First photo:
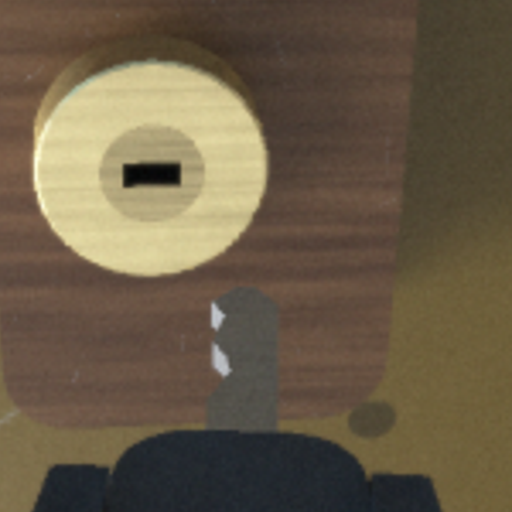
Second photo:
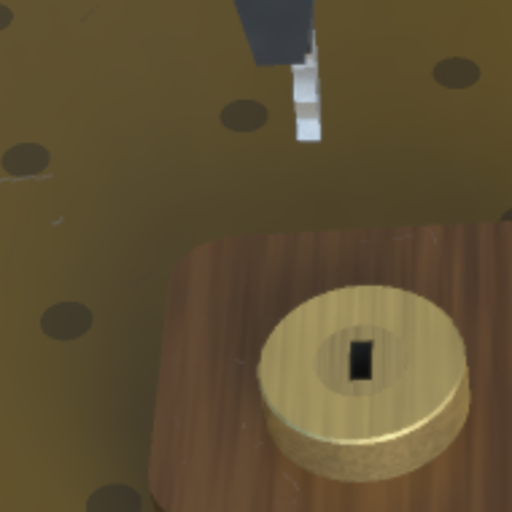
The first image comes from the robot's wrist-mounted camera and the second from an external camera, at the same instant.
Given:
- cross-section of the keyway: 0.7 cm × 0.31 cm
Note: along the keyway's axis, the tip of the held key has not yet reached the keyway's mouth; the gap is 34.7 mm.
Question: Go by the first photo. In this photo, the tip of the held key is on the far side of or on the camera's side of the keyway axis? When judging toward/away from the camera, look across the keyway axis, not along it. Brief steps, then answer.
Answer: The first photo: tip at [245, 297], keyway at [152, 174]
The second photo: tip at [310, 135], keyway at [360, 360]
Let g be the gap along the axis, d the offset away from the first photo's camera, and s the offset to the right in the first photo
s ≈ 7.7 mm
In the first photo it looks 13.5 mm out along the axis: 0.44 g + 0.89 d - 0.04 s = 13.5
In the second photo it looks 29.0 mm out along the axis: 0.67 g + 0.02 d + 0.74 s = 29.0
Solving: g = 34.8 mm, d = -1.7 mm
Answer: camera's side
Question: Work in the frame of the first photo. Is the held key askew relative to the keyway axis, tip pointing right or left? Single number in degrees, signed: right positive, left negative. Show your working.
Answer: Tip at [245, 297]
30 mm back along its center line: [239, 487]
If it were straight, that would be at [281, 469]
The difference has a component of 43.9 px left
At about 11.24 px/mm, that's 43.9 / 11.24 = 3.9 mm
Its tail end leans asin(3.9 / 30) = 7° that way, so its tip points right
Answer: 7
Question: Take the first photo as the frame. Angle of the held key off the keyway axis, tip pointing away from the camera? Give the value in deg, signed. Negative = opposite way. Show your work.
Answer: If it were straight, the held key would be seen about 31° from end-on
It's seen about 34° from end-on
Its tail end leans 34 - 31 = 3° away from the camera, so its tip points towards the camera
Answer: -3
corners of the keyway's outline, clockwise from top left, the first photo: [122, 163], [181, 161], [181, 185], [123, 187]
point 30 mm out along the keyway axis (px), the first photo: [170, 302]
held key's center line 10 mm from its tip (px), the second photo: [306, 83]
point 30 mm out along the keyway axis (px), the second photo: [335, 200]
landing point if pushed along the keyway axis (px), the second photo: [340, 320]
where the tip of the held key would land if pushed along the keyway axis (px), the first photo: [213, 149]
